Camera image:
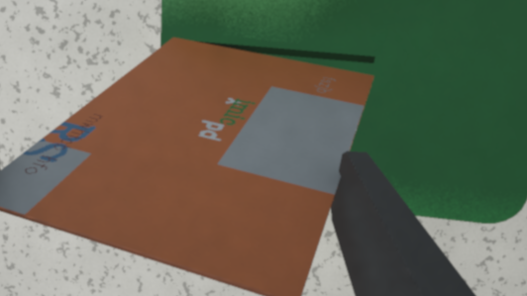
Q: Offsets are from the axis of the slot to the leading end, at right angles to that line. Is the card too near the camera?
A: Yes
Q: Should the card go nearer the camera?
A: No
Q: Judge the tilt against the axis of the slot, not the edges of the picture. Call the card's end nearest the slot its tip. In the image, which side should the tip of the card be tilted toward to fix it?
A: Left
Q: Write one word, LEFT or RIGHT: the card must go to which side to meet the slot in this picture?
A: RIGHT
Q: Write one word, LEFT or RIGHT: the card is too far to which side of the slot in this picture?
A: LEFT
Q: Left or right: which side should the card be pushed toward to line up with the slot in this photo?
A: right
